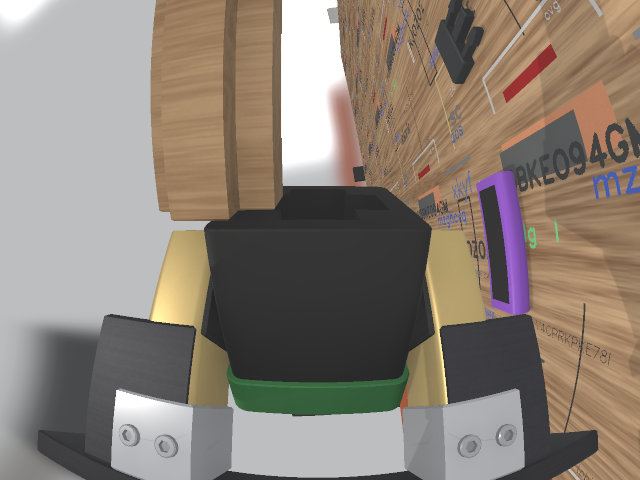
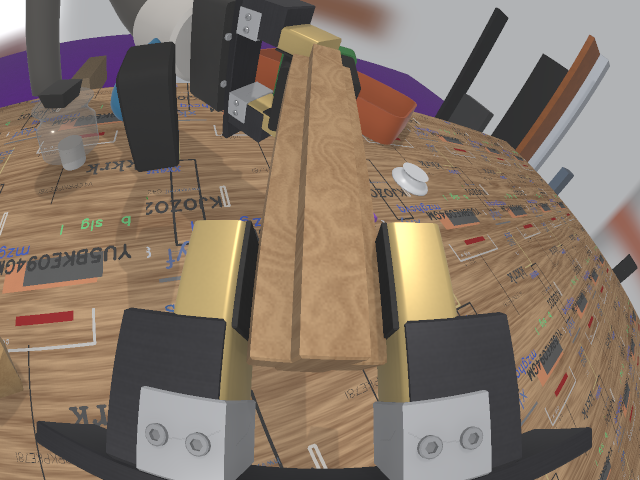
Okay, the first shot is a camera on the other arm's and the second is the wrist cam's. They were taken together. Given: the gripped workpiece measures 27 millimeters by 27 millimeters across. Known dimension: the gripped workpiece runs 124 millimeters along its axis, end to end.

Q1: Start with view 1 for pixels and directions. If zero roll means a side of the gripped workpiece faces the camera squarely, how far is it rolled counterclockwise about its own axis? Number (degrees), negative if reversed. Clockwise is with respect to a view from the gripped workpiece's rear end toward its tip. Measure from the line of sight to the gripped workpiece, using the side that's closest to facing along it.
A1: -20.6
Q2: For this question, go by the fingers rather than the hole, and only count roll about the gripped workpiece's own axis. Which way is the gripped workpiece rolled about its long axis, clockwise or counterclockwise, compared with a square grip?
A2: clockwise
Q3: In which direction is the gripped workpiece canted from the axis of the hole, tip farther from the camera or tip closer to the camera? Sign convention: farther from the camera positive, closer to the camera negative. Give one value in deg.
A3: 0.0
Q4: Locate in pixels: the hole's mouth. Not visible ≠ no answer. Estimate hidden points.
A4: (317, 201)
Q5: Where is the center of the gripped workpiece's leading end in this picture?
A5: (222, 204)
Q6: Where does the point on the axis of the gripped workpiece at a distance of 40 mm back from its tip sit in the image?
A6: (218, 33)
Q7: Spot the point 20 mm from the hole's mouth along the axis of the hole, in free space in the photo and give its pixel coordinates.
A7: (317, 113)
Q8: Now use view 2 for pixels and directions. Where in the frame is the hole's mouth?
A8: (311, 107)
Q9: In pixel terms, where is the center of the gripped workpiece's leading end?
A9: (318, 70)
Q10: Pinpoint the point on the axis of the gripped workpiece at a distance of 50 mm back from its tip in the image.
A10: (317, 131)
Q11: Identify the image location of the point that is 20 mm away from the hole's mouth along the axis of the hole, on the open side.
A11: (310, 130)
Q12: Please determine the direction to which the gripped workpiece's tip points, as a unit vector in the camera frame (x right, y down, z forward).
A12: [0.01, -0.85, 0.53]
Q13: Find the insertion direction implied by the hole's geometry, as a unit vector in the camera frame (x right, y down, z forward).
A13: [0.01, -0.85, 0.53]
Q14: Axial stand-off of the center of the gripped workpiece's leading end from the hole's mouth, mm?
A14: 0.2 mm
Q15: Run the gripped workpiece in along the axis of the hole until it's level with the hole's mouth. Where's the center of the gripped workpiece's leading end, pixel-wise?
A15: (318, 70)
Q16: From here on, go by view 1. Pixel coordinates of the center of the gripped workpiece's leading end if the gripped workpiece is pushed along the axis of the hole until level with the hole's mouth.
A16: (222, 204)
